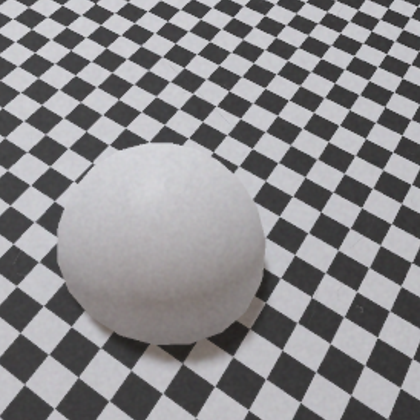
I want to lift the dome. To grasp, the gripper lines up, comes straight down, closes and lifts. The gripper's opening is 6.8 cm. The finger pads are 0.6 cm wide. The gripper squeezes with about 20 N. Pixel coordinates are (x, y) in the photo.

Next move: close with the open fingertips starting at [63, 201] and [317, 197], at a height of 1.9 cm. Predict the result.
It slips out of the fingers as they lift.
